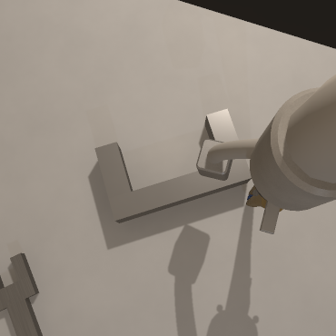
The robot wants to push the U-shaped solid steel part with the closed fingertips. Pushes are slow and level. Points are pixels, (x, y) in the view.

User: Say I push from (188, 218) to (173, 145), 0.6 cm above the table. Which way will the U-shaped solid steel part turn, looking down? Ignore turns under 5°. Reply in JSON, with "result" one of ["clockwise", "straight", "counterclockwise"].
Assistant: {"result": "counterclockwise"}
